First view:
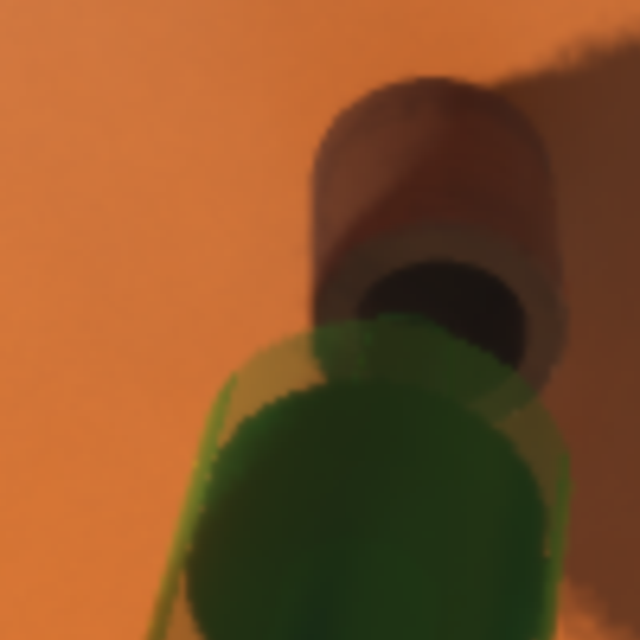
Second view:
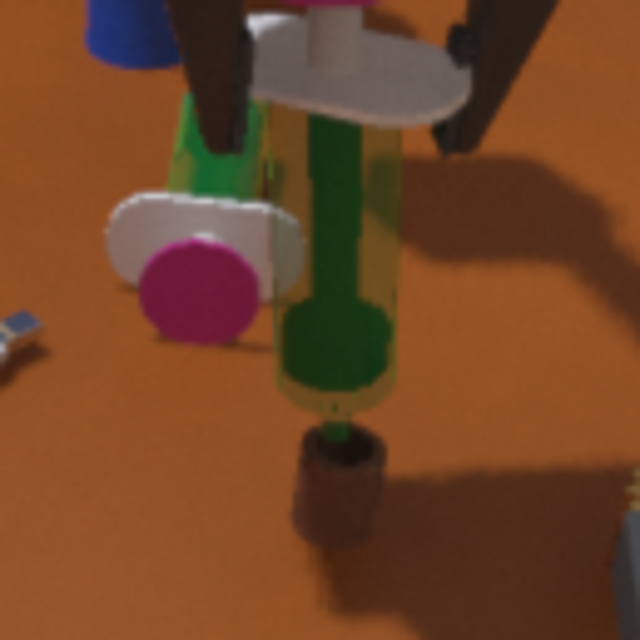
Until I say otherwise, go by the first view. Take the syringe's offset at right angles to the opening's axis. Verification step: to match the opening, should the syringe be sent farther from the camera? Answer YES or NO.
YES
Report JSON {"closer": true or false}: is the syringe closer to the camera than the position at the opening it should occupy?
{"closer": true}
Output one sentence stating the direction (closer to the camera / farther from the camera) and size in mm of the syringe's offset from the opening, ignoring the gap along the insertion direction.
The syringe is 0.8 mm closer to the camera.
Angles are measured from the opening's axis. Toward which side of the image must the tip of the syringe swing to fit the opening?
Left
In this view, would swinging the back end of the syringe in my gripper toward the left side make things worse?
Yes
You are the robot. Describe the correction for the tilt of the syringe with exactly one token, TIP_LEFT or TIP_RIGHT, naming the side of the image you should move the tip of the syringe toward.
TIP_LEFT
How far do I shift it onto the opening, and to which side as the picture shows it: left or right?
1.6 mm to the right
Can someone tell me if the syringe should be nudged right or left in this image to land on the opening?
It should be nudged right.
